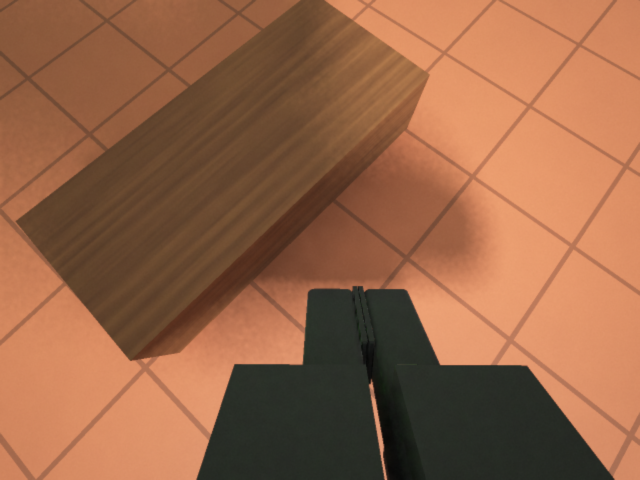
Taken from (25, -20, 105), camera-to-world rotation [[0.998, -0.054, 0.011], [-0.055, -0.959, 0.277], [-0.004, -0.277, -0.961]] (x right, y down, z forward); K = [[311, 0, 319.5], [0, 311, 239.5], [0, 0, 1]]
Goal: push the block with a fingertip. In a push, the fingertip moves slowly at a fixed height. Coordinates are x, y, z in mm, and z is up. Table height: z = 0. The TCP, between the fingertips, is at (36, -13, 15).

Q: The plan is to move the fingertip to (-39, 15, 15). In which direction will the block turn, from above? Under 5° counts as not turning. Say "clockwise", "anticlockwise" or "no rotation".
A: clockwise

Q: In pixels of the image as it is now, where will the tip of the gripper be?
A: (105, 223)

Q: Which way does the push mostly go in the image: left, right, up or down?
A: left
